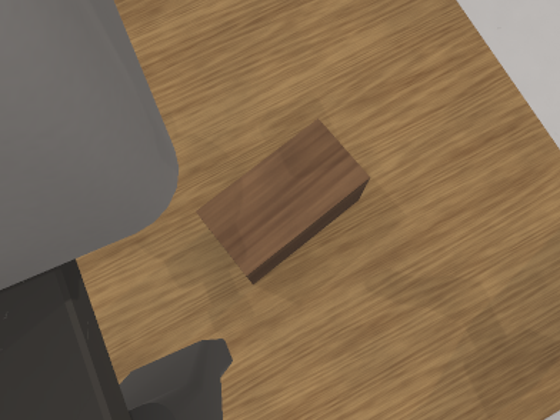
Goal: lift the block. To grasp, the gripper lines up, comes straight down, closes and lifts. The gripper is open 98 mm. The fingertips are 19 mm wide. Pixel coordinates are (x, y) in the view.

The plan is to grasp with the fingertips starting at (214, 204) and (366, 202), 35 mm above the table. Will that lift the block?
No.
